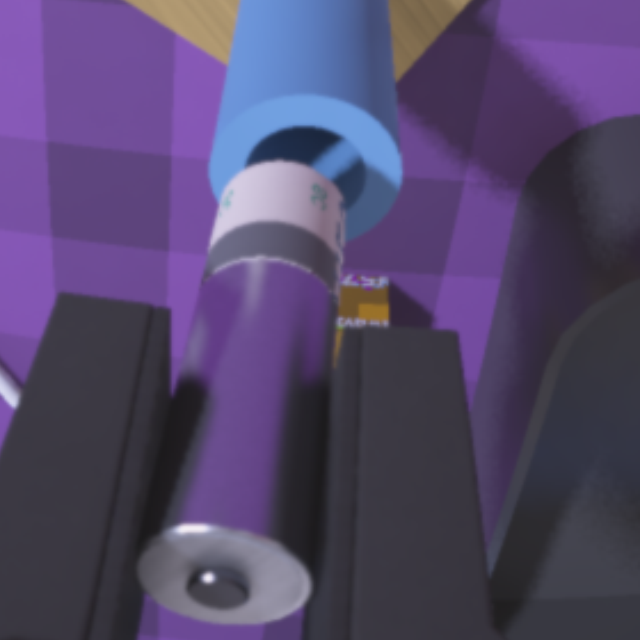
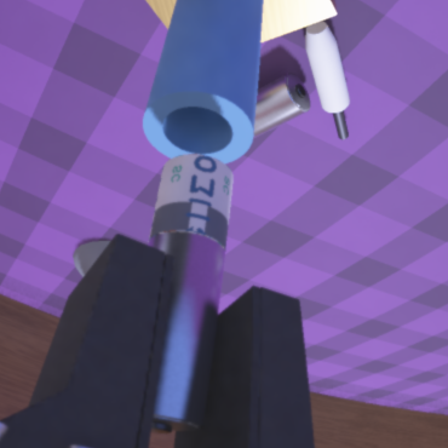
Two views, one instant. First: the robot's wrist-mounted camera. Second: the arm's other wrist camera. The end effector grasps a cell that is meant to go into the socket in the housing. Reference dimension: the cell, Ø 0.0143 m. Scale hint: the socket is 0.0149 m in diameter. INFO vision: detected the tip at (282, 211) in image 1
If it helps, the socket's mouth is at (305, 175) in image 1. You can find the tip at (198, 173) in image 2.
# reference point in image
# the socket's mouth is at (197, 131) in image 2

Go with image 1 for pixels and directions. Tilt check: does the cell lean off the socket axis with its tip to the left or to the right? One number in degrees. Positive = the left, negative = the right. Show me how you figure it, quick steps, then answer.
Tip at (282, 211)
50 mm back along its center line: (219, 582)
If it were straight, that would be at (244, 595)
The difference has a component of 25.7 px to the left
At about 12.92 px/mm, that's 25.7 / 12.92 = 2.0 mm
Its rear end leans asin(2.0 / 50) = 2° that way, so its tip points to the right
Answer: -2

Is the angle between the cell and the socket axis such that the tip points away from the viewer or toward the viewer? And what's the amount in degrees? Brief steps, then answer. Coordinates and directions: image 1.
If it were straight, the cell would be seen about 39° from end-on
It's seen about 37° from end-on
Its rear end leans 39 - 37 = 2° toward the viewer, so its tip points away from the viewer
Answer: Away, 2 degrees

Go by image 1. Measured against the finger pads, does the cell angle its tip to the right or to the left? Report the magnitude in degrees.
Right, 2 degrees

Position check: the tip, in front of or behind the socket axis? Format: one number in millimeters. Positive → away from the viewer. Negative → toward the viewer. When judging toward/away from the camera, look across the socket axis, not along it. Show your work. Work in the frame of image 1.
Image 1: tip at (282, 211), socket at (305, 175)
Image 2: tip at (198, 173), socket at (197, 131)
Let g be the gap along the axis, d the offset away from image 1's camera, and s the offset to the right in image 1
s ≈ -2.3 mm
In image 1 it looks 4.2 mm out along the axis: 0.6 g + 0.8 d + 0.01 s = 4.2
In image 2 it looks 8.4 mm out along the axis: 0.76 g - 0.62 d - 0.21 s = 8.4
Solving: g = 9.1 mm, d = -1.6 mm
Answer: -1.6

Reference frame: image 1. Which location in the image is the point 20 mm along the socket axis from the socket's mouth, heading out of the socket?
(298, 287)

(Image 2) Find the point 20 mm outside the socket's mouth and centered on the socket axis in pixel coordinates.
(182, 210)

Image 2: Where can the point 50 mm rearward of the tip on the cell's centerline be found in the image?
(157, 423)

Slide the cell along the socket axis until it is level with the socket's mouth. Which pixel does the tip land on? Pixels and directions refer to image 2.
(203, 139)

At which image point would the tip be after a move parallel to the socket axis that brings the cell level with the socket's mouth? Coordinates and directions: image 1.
(287, 164)

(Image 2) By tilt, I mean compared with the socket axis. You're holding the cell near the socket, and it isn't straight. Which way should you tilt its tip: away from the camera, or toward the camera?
away

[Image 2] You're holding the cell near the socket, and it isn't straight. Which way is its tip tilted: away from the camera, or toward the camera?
toward
